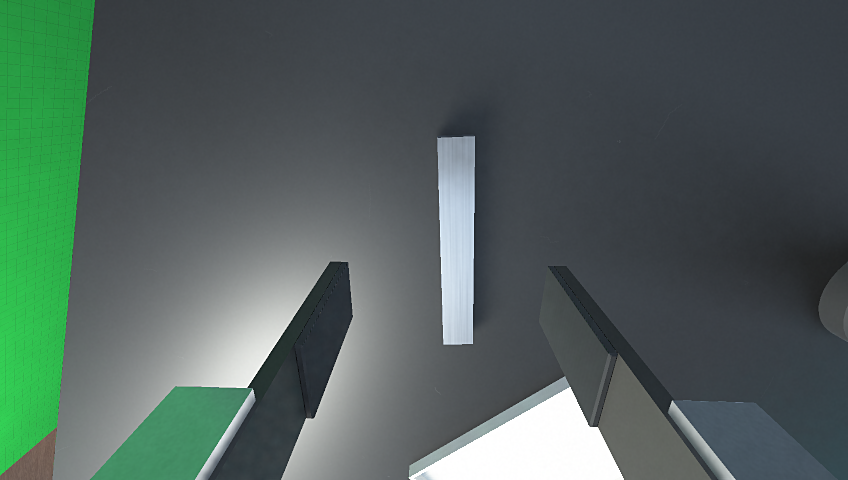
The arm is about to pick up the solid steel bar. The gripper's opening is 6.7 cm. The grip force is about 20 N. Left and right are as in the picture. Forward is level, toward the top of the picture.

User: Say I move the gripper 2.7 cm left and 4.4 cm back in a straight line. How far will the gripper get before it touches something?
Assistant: All the way
